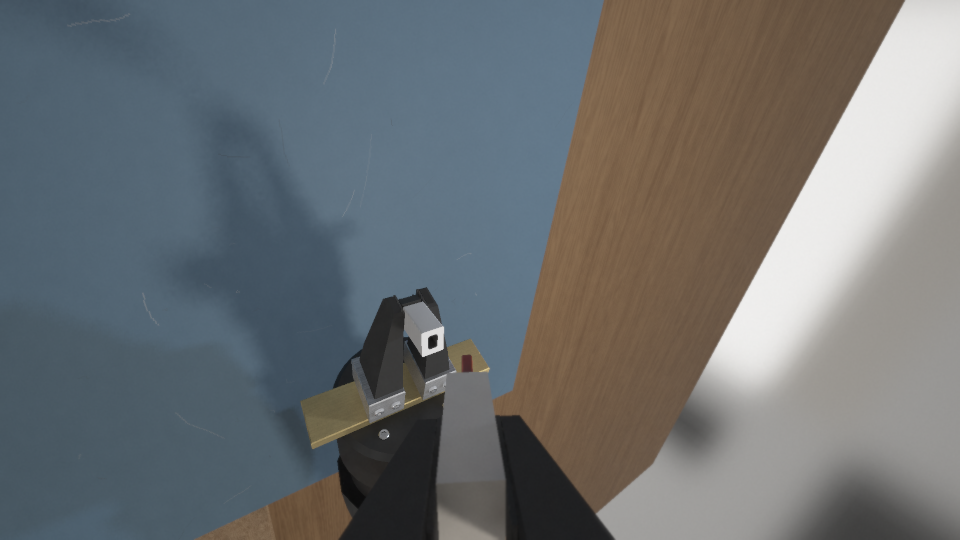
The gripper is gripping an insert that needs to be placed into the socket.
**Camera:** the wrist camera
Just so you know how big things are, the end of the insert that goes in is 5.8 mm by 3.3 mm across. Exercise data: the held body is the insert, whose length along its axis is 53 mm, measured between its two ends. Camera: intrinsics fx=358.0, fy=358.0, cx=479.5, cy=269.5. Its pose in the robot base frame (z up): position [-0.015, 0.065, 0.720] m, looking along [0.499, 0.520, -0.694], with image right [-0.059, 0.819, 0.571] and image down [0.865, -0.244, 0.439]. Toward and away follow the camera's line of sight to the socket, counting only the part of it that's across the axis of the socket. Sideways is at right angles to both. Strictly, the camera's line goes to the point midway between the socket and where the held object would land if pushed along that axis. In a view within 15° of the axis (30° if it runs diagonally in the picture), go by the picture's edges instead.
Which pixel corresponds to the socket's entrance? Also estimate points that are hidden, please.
(432, 341)

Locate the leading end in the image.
(466, 362)

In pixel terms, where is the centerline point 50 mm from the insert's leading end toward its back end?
(471, 499)

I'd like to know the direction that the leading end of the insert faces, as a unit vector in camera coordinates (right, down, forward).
[-0.05, -0.23, 0.97]

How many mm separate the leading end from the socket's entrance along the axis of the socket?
23.3 mm

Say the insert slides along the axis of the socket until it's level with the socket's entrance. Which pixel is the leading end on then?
(434, 321)

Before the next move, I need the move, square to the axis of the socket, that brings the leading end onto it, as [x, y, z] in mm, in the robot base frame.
[9.5, -0.5, -0.1]

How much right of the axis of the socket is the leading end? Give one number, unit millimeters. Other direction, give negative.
4.8

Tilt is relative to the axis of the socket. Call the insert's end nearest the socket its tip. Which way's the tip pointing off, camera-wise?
Away from the camera.

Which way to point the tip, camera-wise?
Toward the camera.

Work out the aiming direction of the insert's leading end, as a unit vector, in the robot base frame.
[0.29, 0.52, -0.80]

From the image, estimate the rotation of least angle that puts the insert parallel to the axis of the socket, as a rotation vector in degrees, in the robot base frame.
[-29, 18, 1]

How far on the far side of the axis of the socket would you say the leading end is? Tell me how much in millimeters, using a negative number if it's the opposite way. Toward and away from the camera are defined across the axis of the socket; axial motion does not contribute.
-8.2

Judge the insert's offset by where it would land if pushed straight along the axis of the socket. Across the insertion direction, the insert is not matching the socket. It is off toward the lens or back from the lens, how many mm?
Toward the lens, 8.2 mm.

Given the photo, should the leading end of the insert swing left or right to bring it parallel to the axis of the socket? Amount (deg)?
Left, 17.0 degrees

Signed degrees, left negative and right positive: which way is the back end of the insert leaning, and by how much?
-17.0°
